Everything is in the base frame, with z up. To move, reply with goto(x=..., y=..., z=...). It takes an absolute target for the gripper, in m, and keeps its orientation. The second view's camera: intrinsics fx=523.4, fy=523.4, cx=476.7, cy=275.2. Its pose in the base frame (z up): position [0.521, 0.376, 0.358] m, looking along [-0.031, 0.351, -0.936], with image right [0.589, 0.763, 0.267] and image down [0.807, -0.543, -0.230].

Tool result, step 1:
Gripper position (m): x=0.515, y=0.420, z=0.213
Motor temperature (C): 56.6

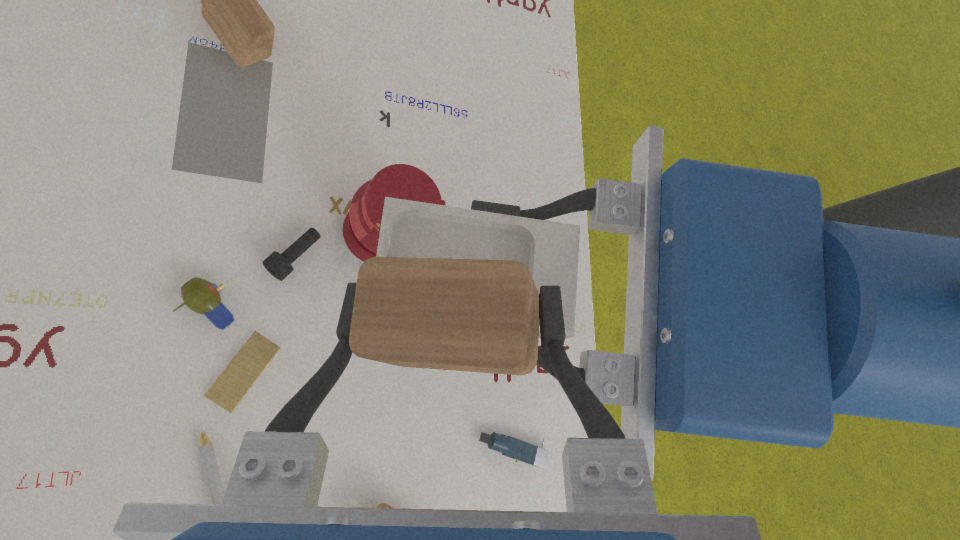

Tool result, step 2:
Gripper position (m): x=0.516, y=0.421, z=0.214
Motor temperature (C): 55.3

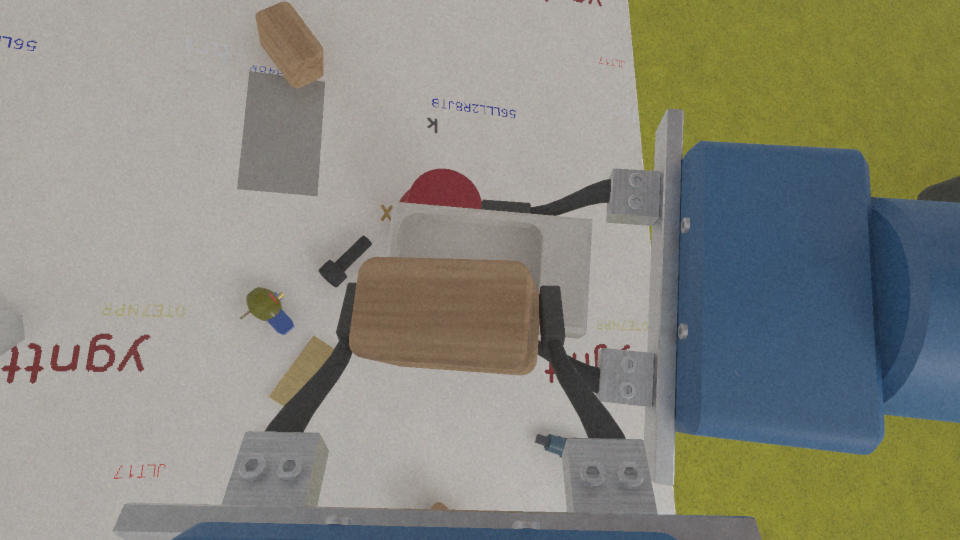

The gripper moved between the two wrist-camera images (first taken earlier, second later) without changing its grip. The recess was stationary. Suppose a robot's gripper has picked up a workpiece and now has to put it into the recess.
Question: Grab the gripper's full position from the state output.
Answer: x=0.516, y=0.421, z=0.214
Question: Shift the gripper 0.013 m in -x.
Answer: goto(x=0.503, y=0.421, z=0.214)
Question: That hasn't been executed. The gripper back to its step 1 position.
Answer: goto(x=0.515, y=0.420, z=0.213)
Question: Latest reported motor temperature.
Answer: 55.3 C
